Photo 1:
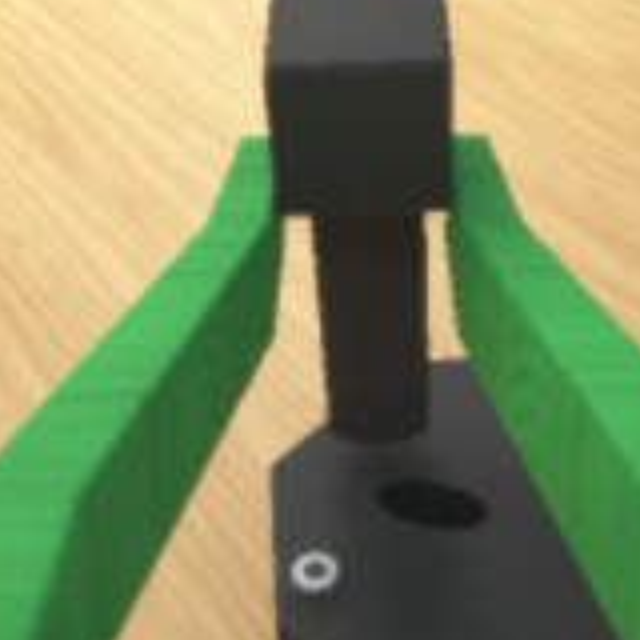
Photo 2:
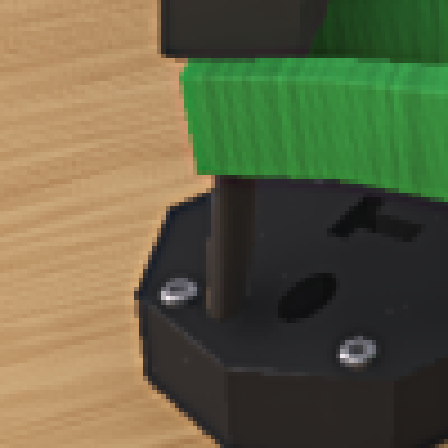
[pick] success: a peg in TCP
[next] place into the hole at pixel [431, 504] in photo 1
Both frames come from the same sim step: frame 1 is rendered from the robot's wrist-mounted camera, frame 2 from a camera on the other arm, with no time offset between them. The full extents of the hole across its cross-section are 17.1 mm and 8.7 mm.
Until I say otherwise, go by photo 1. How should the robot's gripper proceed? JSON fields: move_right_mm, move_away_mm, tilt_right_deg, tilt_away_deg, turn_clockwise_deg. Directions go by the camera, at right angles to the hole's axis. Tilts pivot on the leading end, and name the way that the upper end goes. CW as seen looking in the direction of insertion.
{"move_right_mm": 7.7, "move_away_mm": -12.9, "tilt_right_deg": 1, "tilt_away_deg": 7, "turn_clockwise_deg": 18}
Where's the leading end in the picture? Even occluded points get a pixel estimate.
[379, 428]
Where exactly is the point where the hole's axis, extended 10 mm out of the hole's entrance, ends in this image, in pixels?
[431, 453]
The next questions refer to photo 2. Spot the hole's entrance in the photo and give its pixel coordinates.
[307, 297]
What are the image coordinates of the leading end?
[228, 297]
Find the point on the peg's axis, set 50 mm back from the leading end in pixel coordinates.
[243, 44]
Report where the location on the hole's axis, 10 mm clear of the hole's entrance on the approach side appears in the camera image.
[306, 250]
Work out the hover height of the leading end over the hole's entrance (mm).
3.1 mm
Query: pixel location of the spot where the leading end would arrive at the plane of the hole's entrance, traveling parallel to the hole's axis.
[229, 311]
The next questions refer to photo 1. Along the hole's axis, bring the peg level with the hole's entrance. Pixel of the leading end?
[379, 443]
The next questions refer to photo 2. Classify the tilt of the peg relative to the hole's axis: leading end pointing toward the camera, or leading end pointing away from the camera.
Away
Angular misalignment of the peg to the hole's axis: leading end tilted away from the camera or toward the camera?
Away
